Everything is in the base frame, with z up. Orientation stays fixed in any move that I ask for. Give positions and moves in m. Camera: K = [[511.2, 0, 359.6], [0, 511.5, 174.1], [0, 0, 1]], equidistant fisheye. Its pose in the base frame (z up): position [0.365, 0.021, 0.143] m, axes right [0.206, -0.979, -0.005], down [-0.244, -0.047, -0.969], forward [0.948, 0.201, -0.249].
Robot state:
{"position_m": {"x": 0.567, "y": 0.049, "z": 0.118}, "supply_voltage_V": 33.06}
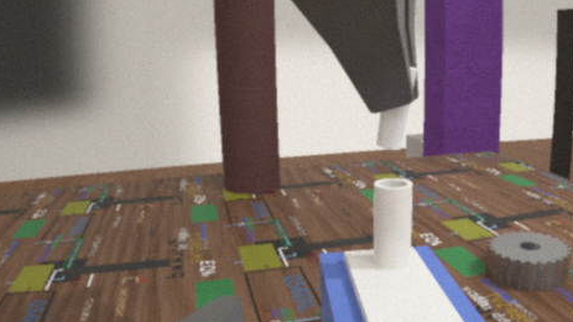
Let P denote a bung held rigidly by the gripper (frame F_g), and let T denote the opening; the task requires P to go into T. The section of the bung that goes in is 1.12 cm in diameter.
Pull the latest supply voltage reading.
33.06 V
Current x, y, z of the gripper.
{"x": 0.567, "y": 0.049, "z": 0.118}
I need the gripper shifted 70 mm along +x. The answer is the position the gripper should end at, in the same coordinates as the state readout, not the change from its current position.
{"x": 0.637, "y": 0.049, "z": 0.118}
